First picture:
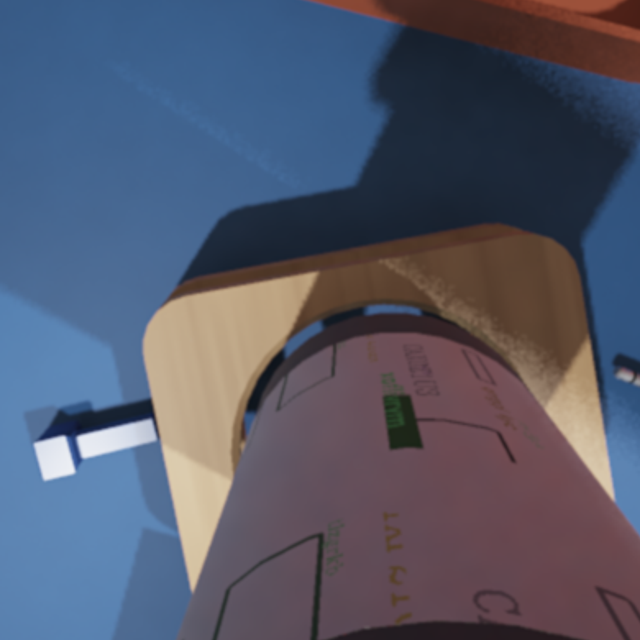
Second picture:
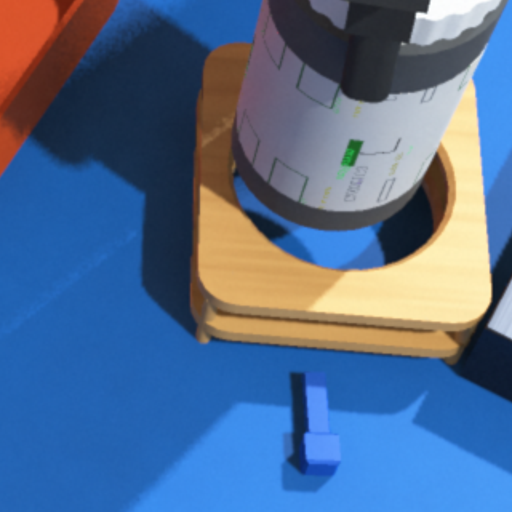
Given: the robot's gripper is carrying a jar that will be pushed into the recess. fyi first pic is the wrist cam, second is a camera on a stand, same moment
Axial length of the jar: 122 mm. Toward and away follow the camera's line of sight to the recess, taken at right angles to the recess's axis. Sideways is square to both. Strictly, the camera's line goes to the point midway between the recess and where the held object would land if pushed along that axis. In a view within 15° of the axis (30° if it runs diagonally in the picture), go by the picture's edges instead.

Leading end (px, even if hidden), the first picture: [394, 450]
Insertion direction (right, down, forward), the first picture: [0.00, -0.07, 1.00]

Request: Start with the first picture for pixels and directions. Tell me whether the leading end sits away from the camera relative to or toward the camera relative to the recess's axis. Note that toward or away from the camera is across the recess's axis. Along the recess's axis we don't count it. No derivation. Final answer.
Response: Toward
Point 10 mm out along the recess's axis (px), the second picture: [347, 157]
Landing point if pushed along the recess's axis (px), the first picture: [383, 422]
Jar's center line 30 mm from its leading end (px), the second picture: [343, 100]
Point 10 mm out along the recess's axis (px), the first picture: [392, 472]
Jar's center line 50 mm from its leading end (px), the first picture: [421, 625]
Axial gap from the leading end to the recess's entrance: 14.0 mm
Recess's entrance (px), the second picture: [341, 175]

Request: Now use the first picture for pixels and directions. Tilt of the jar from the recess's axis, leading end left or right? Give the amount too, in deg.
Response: Right, 6.6°

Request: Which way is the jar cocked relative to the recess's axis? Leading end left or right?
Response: Right
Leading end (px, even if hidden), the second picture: [327, 147]
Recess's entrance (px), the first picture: [385, 450]
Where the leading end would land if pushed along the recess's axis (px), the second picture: [319, 171]
